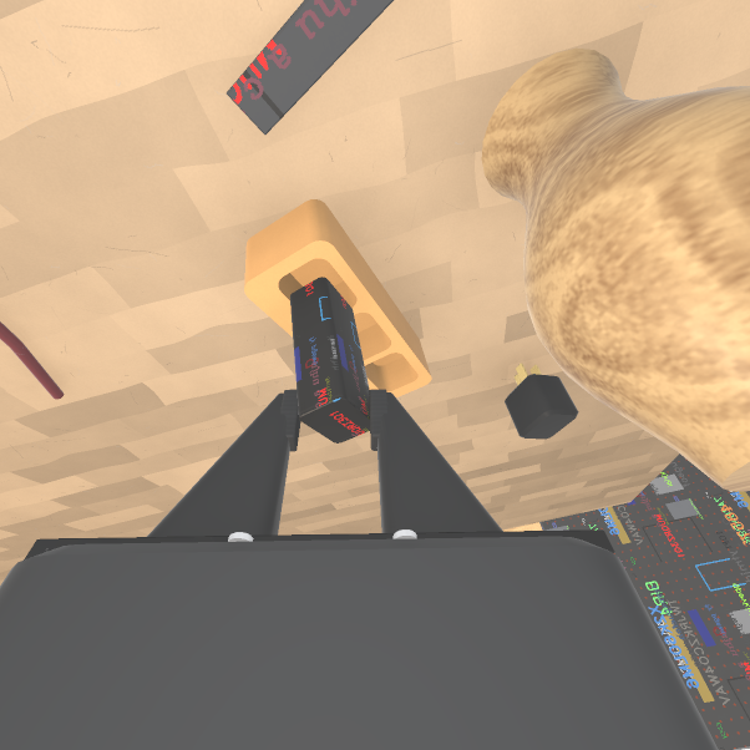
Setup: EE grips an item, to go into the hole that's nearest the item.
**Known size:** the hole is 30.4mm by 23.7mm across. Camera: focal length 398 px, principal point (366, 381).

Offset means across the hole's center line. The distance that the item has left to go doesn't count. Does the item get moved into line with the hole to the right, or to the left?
left

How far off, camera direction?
4.8 mm too far from the camera.

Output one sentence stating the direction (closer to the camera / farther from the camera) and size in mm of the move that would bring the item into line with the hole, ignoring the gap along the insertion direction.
Move it 4.8 mm closer to the camera.

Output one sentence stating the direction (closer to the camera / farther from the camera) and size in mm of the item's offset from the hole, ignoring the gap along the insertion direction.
The item is 4.8 mm farther from the camera.

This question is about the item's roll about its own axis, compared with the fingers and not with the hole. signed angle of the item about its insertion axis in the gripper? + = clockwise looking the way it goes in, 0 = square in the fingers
-30°
